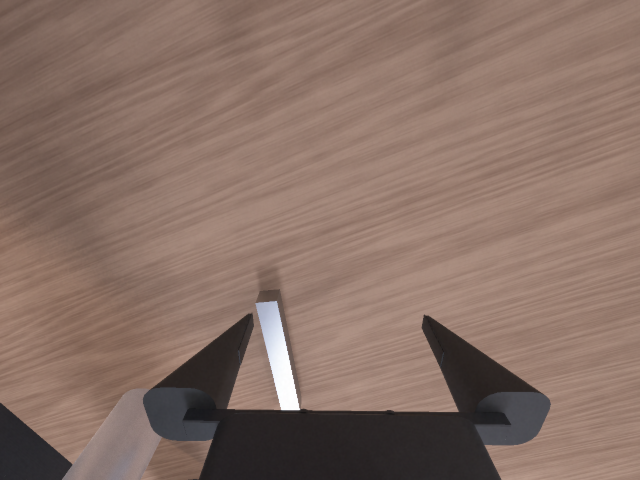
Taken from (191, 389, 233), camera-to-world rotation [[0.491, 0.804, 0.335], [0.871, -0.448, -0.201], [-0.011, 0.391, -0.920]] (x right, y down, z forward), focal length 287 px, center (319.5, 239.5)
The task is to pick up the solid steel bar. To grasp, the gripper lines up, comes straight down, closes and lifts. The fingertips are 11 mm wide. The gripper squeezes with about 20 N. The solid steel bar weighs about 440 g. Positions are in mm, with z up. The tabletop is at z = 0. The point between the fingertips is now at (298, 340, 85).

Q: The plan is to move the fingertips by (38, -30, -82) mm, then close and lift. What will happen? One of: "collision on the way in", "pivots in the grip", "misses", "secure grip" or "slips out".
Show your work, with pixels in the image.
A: Open fingertips: (269, 304) and (380, 305)
Their height above the table: 3 mm
Way in: a finger hits the solid steel bar at (265, 310).
Answer: collision on the way in

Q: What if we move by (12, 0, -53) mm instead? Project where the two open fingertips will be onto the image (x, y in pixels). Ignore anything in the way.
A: (276, 288) and (407, 289)

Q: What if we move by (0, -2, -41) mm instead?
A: (262, 286) and (402, 287)
